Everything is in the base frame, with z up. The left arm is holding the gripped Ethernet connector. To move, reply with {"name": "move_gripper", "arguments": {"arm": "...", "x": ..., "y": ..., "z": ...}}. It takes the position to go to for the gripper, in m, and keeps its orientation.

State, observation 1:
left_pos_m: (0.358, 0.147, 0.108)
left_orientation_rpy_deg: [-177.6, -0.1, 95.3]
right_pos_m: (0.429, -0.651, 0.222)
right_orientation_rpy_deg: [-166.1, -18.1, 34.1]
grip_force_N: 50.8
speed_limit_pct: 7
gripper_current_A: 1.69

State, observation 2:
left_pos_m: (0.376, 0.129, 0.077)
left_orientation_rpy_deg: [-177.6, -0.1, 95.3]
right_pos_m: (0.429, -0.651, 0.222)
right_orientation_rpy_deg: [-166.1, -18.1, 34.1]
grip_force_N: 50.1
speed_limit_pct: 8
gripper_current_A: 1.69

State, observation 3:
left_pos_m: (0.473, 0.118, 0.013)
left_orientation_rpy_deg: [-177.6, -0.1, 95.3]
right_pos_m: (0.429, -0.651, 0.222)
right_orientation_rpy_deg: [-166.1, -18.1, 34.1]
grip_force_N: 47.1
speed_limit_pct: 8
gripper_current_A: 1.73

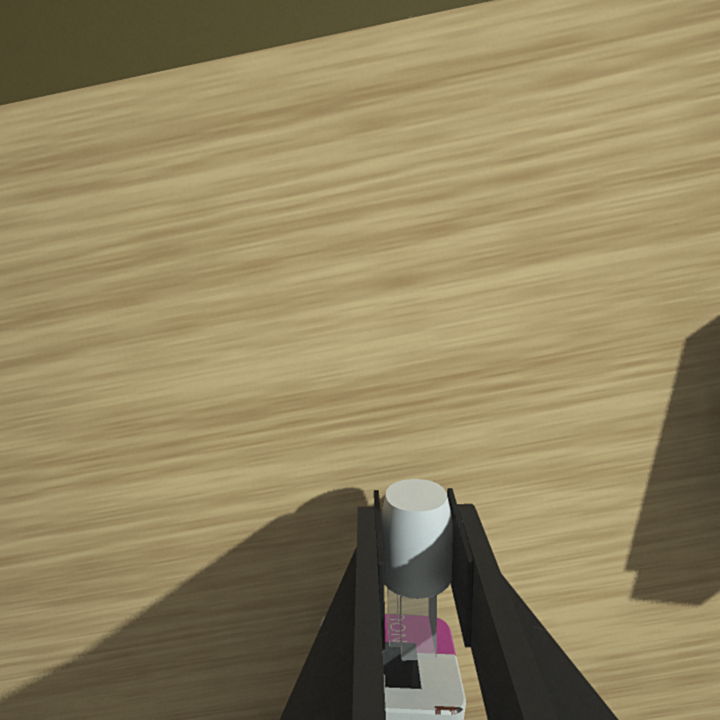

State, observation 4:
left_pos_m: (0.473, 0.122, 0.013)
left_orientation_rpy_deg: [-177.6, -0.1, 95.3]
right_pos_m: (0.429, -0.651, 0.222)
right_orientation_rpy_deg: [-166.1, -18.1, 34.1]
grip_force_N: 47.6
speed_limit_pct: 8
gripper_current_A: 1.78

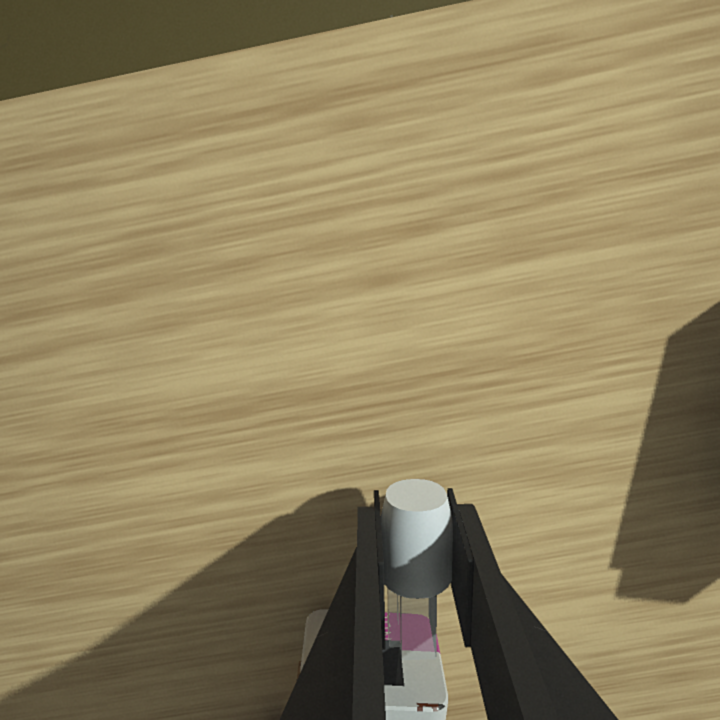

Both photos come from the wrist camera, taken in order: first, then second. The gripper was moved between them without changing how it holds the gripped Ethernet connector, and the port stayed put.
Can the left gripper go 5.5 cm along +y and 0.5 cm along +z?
{"name": "move_gripper", "arguments": {"arm": "left", "x": 0.473, "y": 0.177, "z": 0.018}}
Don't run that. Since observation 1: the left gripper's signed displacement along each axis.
(0.115, -0.025, -0.095)
